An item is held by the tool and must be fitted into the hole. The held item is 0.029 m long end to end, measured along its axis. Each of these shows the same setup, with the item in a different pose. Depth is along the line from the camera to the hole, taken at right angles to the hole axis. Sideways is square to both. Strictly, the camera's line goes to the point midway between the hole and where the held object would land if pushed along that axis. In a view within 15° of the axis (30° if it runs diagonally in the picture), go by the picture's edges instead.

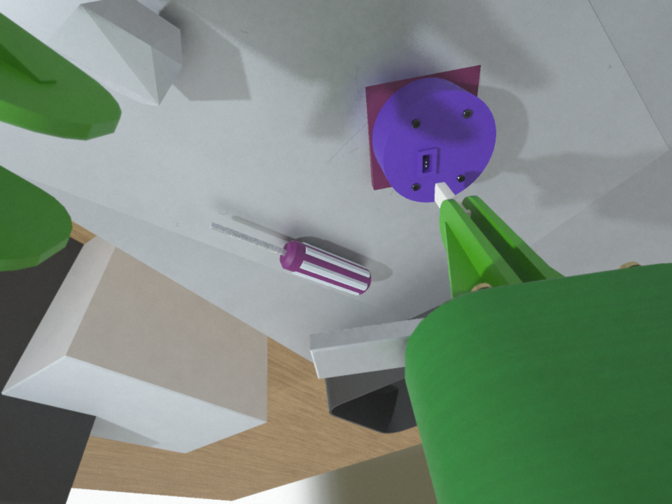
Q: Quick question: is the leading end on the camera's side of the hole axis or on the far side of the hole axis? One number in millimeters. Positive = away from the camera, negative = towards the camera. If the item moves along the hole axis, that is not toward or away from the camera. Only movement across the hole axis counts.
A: 5.1
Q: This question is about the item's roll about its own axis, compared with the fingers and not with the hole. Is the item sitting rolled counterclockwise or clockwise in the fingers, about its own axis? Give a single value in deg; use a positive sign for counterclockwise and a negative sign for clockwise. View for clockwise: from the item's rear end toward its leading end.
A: 0
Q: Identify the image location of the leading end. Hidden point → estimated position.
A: [439, 191]
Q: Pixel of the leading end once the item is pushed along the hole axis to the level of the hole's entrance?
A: [427, 174]
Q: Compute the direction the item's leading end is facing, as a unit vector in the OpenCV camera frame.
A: [-0.07, -0.59, 0.80]

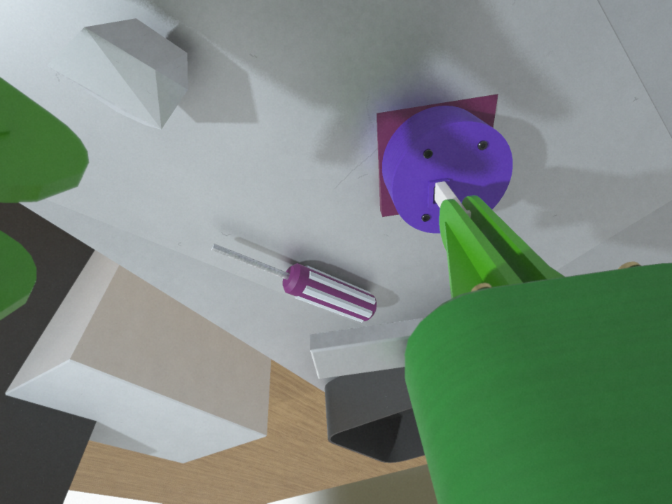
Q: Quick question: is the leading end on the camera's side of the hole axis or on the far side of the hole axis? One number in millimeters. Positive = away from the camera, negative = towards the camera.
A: -2.1
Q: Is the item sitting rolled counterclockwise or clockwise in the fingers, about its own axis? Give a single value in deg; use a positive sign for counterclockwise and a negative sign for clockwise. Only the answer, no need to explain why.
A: 0
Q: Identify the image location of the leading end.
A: [439, 190]
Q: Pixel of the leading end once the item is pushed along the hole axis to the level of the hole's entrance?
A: [439, 189]
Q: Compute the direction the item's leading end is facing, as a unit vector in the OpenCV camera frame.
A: [-0.07, -0.61, 0.79]

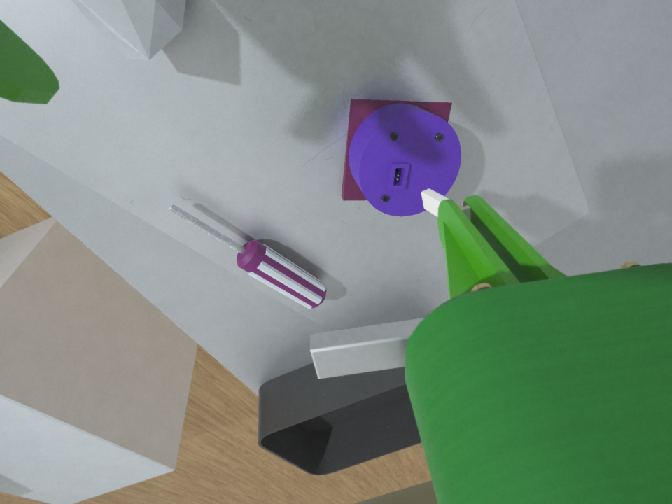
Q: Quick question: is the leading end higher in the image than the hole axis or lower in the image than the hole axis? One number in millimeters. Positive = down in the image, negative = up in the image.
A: 1.6
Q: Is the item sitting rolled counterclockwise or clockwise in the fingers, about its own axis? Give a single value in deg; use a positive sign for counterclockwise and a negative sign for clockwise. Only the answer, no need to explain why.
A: 10
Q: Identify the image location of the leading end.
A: [426, 198]
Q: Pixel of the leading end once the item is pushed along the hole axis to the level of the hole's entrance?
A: [407, 179]
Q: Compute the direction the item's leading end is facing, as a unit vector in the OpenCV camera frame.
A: [-0.29, -0.44, 0.85]

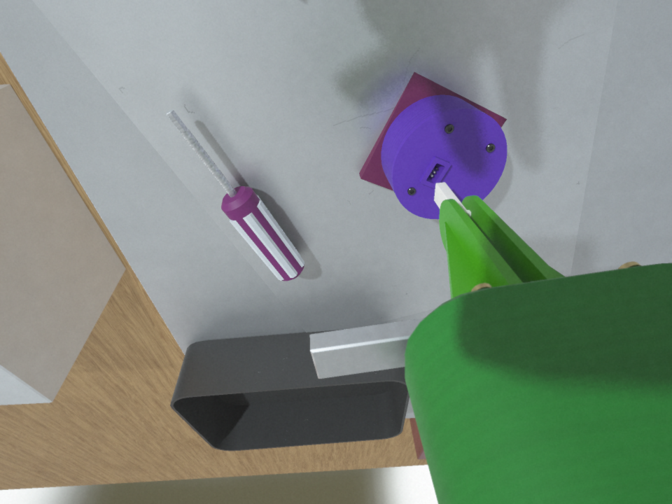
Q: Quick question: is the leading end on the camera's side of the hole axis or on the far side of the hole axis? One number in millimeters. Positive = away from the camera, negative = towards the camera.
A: 2.5
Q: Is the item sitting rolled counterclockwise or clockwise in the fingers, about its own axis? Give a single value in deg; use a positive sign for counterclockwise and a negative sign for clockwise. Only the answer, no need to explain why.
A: -3
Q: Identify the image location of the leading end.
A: [439, 191]
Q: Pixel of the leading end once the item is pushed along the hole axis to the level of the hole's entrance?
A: [432, 181]
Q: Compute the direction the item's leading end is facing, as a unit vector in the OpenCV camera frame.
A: [-0.07, -0.59, 0.80]

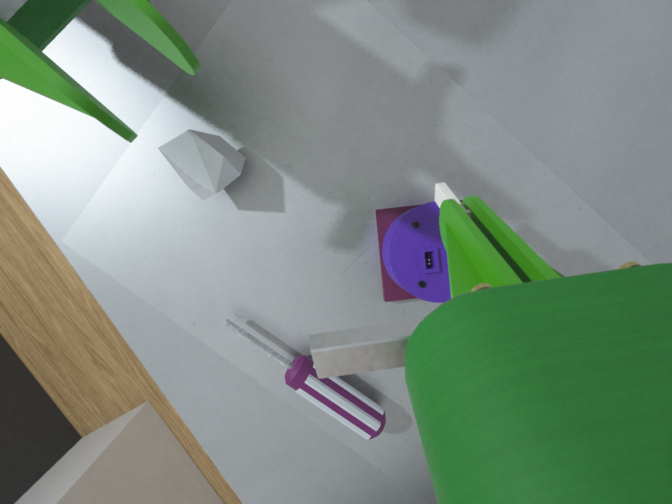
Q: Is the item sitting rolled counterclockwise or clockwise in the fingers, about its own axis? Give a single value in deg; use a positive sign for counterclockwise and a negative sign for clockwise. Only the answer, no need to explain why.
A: 0
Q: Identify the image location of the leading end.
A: [439, 191]
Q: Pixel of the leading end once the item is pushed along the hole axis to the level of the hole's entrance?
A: [423, 198]
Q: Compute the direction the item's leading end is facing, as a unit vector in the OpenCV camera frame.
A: [-0.07, -0.59, 0.80]

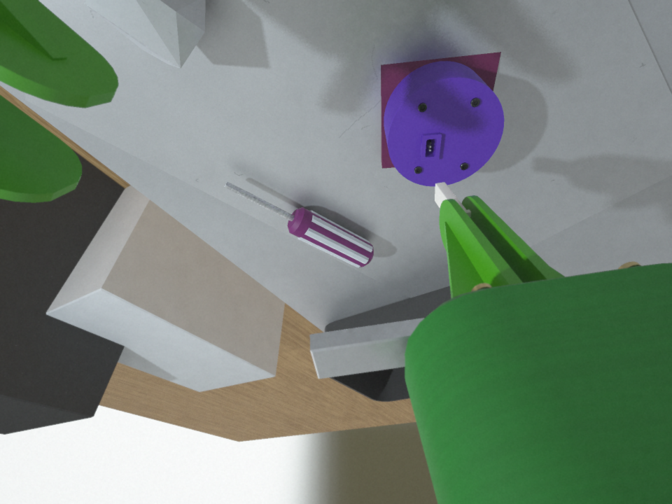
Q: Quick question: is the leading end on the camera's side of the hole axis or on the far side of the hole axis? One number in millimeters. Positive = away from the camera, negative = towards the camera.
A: 7.6
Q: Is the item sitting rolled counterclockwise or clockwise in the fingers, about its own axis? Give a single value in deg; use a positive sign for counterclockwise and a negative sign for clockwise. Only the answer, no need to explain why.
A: 0
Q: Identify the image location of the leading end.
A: [439, 191]
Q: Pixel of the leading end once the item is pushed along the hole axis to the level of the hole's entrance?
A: [429, 163]
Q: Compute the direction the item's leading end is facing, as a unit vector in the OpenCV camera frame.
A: [-0.07, -0.59, 0.80]

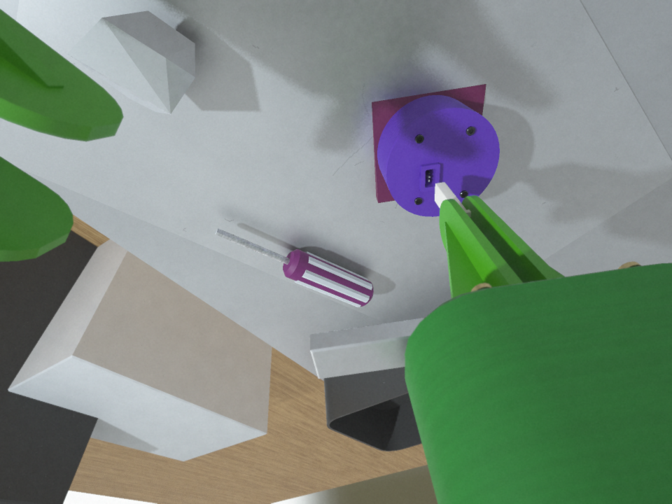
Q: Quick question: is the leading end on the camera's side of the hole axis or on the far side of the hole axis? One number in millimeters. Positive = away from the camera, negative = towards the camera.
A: 0.0
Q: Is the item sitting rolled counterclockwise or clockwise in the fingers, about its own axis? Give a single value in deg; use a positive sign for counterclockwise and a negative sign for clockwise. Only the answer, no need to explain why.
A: 0
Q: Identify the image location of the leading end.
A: [439, 191]
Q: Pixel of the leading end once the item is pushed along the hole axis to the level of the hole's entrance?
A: [430, 178]
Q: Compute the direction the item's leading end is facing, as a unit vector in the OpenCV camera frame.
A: [-0.07, -0.59, 0.80]

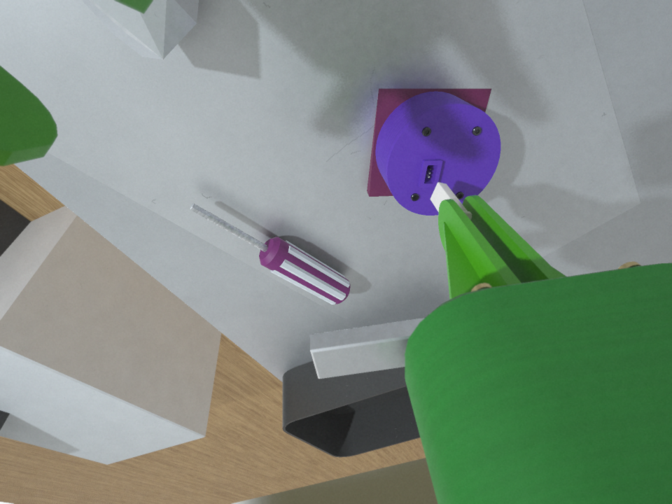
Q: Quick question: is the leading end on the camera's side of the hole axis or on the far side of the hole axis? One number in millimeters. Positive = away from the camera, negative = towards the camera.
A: 2.3
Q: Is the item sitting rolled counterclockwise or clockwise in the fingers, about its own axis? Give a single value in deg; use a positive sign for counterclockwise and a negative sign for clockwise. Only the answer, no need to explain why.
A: -22
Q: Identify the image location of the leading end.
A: [438, 191]
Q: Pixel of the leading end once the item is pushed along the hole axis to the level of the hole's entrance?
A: [429, 180]
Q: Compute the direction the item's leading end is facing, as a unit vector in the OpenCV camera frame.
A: [-0.07, -0.59, 0.80]
